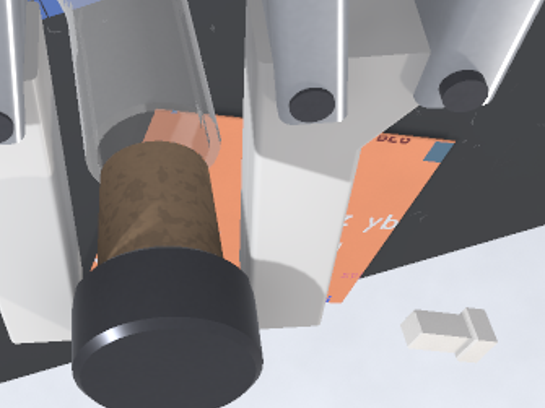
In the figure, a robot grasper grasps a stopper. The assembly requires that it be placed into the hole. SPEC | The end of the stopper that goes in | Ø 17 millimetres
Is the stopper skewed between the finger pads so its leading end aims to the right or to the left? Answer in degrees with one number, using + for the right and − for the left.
0

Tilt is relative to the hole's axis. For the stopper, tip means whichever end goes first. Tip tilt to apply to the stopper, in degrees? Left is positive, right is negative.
+5°

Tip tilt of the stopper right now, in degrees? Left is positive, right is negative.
-5°

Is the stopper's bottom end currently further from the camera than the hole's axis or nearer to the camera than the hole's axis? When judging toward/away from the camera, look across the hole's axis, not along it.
nearer

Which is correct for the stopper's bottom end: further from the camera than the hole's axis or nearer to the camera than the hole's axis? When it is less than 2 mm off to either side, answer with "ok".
nearer
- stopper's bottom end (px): (154, 177)
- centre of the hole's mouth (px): (153, 150)
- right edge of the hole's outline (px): (209, 140)
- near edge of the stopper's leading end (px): (147, 141)
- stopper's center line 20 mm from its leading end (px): (162, 293)
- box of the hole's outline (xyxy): [96, 110, 209, 187]
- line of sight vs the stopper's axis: 50°
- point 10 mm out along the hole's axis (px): (162, 200)
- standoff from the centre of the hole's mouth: 10.9 mm
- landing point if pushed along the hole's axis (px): (144, 122)
